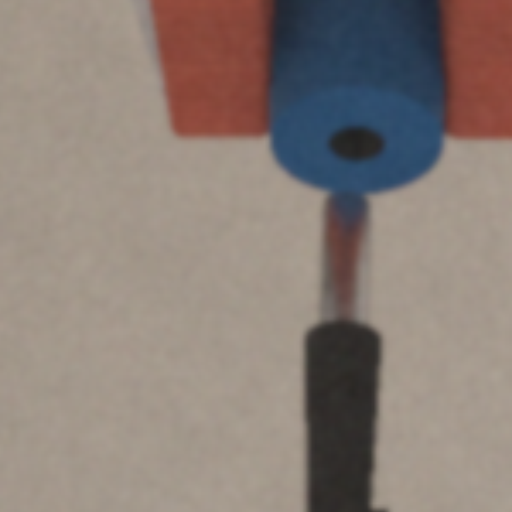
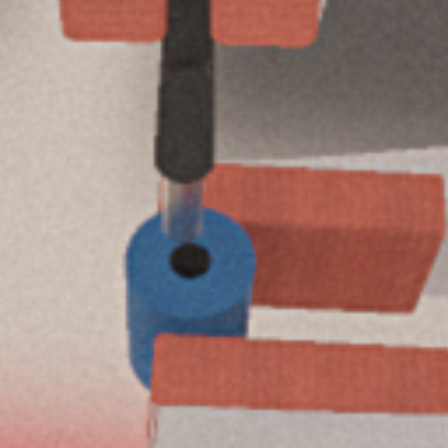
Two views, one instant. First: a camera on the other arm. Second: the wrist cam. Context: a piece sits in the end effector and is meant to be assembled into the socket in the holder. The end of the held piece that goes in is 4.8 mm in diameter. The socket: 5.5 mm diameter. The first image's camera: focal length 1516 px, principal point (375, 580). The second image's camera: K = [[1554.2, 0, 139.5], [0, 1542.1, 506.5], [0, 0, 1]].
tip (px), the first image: (346, 205)
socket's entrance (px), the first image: (356, 144)
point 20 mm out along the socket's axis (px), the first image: (356, 329)
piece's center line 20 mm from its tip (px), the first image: (341, 394)
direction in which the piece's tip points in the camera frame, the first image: [0.02, -0.94, 0.35]
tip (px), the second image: (182, 228)
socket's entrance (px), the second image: (190, 260)
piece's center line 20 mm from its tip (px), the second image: (185, 128)
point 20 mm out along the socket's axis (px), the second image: (193, 169)
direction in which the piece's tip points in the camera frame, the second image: [0.01, 0.40, 0.92]
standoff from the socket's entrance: 0.6 cm
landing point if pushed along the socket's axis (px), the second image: (181, 254)
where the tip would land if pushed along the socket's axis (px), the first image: (346, 150)
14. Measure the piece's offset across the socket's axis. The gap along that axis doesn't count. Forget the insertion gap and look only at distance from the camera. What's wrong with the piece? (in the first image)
Too far from the camera.
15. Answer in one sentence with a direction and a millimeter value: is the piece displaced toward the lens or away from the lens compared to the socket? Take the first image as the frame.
It is displaced 1 mm away from the lens.
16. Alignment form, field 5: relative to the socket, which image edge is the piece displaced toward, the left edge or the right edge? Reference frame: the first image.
Left edge
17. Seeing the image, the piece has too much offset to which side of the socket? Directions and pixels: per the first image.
The left
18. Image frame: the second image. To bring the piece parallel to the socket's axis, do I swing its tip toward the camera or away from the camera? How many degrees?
1° away
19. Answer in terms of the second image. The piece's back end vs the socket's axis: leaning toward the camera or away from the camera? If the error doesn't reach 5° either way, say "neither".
neither
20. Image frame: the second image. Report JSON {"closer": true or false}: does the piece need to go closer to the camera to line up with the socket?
{"closer": true}
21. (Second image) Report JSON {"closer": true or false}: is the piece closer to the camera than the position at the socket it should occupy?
{"closer": false}
